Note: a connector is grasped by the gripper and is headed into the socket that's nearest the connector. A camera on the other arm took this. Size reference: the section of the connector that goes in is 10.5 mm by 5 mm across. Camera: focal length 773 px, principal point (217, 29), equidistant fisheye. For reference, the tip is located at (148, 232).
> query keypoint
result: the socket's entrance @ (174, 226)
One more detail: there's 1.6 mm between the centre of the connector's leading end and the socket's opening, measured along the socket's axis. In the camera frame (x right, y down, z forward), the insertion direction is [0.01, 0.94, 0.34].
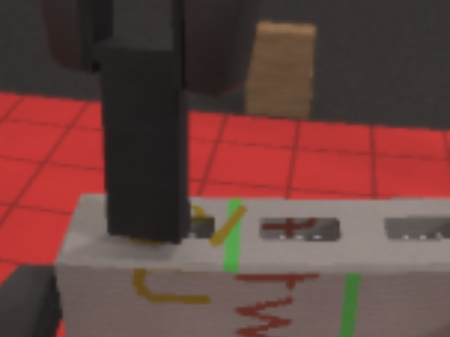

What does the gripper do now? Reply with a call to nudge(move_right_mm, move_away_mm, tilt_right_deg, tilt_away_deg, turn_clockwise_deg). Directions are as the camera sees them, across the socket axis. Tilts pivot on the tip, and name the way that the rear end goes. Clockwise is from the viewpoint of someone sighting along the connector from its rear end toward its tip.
nudge(3.6, 3.6, -1, -8, -12)
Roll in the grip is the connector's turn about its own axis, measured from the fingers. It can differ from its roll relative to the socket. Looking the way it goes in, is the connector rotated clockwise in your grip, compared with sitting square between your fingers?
No
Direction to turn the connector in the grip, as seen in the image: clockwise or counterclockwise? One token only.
clockwise
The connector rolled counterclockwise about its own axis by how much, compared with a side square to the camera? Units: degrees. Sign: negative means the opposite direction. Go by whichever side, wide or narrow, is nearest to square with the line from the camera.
-20.8
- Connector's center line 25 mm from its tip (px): (144, 54)
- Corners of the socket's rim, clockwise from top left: (137, 213), (215, 216), (213, 239), (131, 236)
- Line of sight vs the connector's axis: 63.3 degrees
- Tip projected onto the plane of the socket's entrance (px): (149, 242)
